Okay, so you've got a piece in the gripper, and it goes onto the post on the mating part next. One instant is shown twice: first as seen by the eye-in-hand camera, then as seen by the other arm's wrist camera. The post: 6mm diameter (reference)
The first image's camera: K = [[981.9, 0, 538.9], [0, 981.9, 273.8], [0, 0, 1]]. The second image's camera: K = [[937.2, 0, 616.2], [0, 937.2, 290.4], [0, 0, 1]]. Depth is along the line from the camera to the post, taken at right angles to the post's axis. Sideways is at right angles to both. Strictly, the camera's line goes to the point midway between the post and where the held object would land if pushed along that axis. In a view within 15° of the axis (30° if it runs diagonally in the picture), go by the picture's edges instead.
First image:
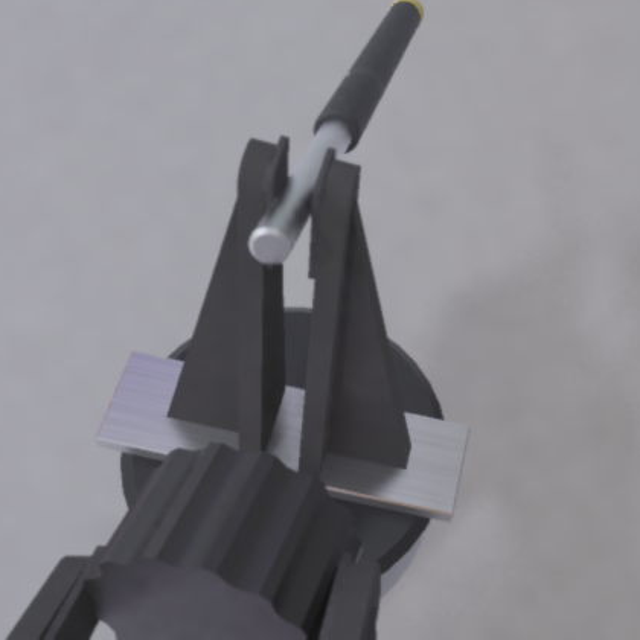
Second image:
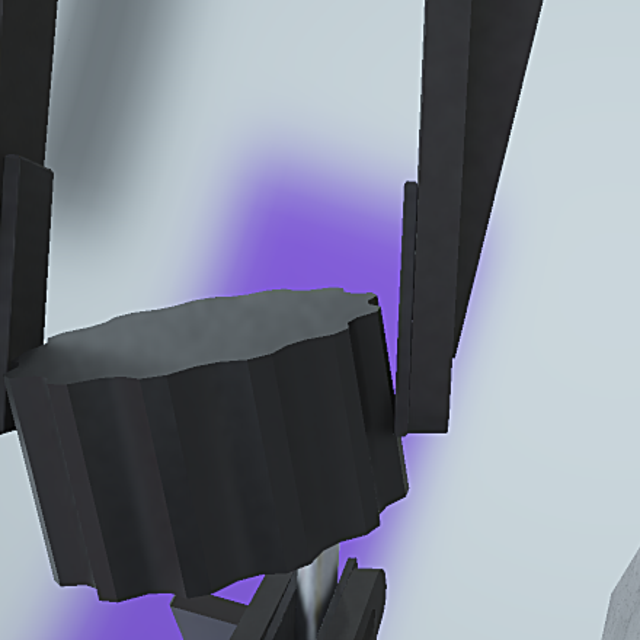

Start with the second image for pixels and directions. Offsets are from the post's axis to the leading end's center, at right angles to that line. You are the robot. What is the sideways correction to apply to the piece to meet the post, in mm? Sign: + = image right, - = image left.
+9.4 mm
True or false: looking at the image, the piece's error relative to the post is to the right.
False
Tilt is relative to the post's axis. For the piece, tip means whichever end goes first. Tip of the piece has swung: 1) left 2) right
2
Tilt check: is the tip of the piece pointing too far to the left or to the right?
right
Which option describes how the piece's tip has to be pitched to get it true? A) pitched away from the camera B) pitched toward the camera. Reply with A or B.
B
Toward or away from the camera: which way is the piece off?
Toward the camera
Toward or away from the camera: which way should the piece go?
Away from the camera
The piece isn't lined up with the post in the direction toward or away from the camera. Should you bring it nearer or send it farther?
Farther
